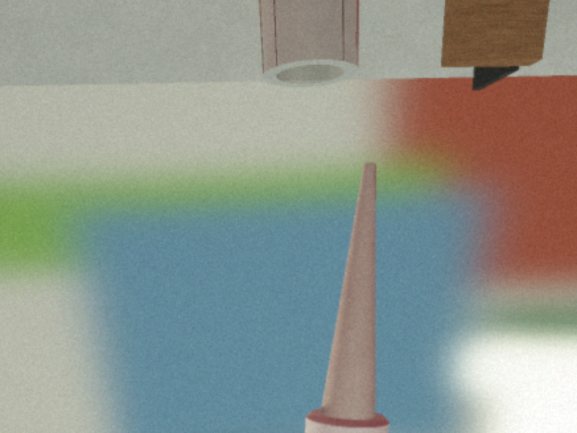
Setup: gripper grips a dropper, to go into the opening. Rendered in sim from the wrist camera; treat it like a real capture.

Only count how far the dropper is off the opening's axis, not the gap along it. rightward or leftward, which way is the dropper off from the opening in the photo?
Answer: rightward
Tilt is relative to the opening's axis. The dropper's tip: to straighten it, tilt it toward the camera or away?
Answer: Toward, by 9.5°.
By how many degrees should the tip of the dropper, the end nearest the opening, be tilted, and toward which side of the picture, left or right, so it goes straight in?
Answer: 4.8° to the left
